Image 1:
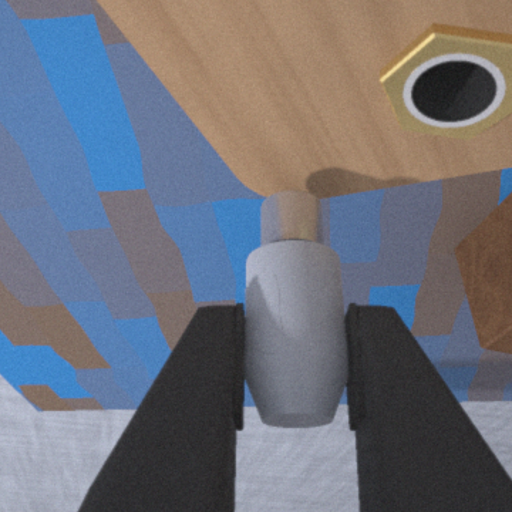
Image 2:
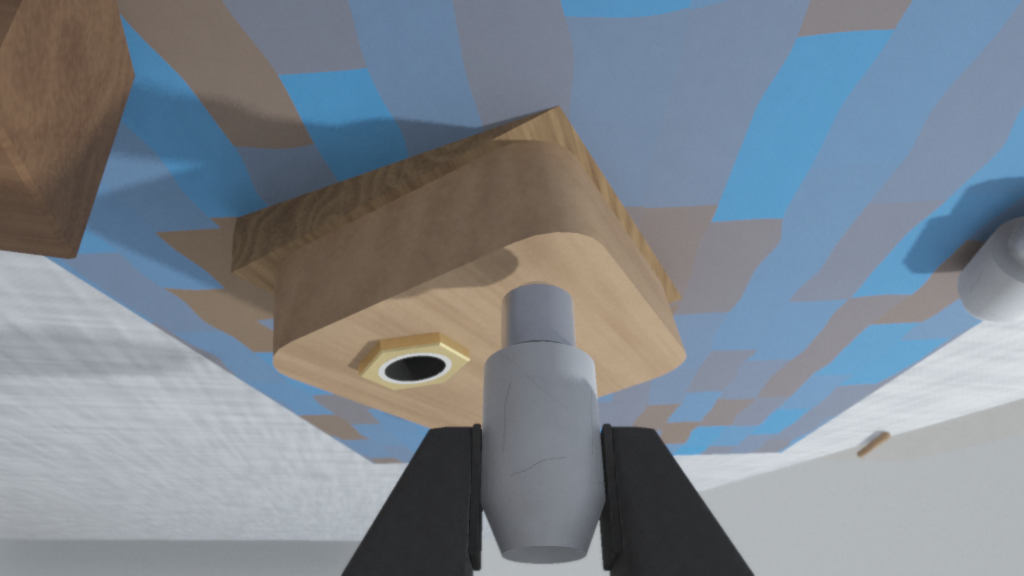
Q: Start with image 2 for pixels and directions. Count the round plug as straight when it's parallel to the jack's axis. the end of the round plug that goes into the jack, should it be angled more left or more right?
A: left

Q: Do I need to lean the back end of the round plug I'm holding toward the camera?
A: No.

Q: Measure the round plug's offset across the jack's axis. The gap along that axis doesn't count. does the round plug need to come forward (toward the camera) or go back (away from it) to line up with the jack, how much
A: back, 29.2 mm

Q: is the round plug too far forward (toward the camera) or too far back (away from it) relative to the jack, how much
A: too far forward, 29.2 mm

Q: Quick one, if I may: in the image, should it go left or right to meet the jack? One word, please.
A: left

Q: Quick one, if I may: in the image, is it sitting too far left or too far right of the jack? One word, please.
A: right
